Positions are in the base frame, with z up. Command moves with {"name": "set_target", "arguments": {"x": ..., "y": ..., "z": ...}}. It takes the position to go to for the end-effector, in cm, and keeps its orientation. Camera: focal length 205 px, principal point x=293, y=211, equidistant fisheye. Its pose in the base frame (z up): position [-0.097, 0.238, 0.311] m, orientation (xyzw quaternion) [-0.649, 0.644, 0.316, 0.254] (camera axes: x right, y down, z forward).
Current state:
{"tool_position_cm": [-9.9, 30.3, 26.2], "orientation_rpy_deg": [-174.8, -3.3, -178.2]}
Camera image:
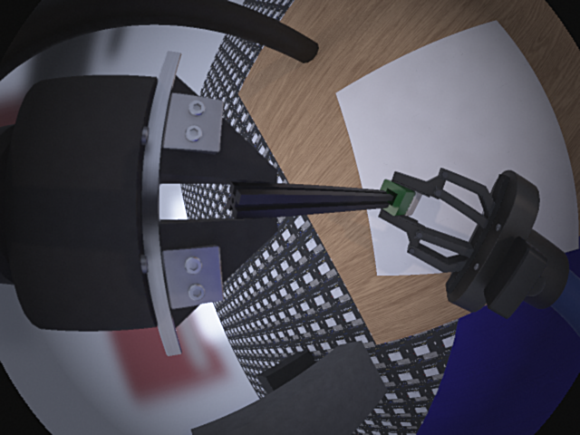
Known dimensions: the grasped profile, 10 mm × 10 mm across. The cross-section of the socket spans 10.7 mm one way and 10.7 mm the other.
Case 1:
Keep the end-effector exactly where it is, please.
{"name": "set_target", "arguments": {"x": -9.9, "y": 30.3, "z": 26.2}}

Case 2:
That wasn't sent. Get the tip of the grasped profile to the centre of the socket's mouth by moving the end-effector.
{"name": "set_target", "arguments": {"x": -9.8, "y": 30.2, "z": 25.6}}
